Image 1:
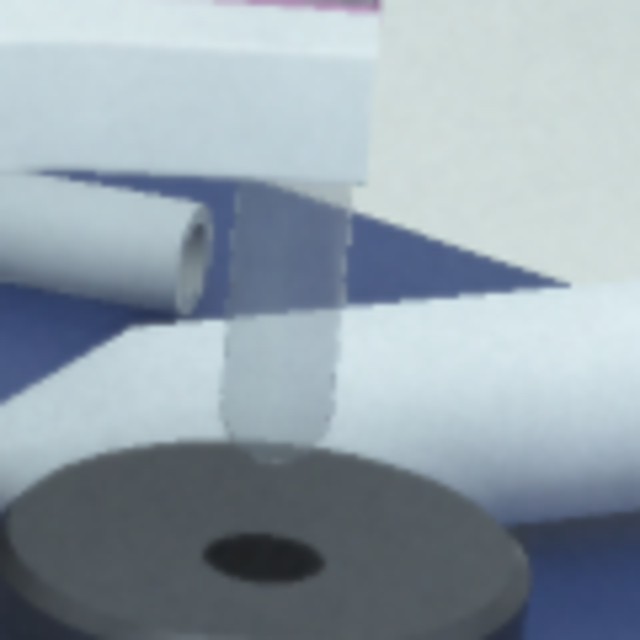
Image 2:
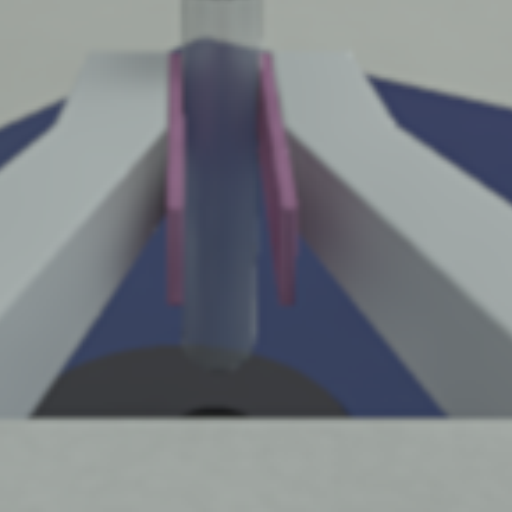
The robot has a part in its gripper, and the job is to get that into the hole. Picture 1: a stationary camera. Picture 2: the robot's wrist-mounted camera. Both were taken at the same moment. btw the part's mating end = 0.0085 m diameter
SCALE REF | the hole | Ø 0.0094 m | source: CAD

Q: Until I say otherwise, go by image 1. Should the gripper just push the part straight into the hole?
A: Yes. It's lined up and straight, so guide it straight in.
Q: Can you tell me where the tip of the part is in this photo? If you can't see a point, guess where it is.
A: (272, 457)
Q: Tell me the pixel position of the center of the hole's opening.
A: (263, 558)
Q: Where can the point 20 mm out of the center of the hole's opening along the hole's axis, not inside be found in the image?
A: (284, 310)
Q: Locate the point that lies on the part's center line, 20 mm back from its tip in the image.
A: (293, 202)
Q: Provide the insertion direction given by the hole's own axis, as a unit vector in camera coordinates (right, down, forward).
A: [-0.06, 0.86, 0.50]
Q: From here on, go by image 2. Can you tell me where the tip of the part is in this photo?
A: (217, 365)
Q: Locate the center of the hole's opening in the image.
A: (215, 428)
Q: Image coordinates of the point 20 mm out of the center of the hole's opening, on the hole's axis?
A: (217, 274)
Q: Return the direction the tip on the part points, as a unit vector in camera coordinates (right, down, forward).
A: [0.00, 0.94, 0.33]
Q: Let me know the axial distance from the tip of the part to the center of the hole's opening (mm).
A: 8 mm
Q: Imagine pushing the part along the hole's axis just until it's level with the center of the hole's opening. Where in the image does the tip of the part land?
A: (216, 428)
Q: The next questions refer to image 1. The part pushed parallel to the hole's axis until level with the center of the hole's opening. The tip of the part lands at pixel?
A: (263, 559)
